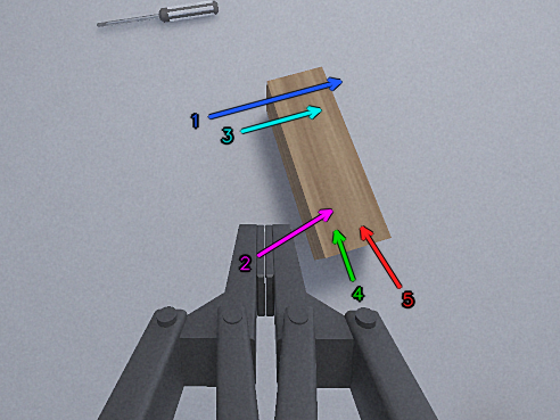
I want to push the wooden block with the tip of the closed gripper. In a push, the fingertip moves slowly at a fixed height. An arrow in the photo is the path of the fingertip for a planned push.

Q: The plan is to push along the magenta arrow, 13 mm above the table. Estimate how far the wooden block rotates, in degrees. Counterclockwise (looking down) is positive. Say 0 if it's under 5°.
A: 24

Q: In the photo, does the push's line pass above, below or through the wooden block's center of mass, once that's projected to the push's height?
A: Below it

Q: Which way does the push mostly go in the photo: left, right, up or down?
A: right

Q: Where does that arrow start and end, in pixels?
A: From (258, 255) to (330, 211)
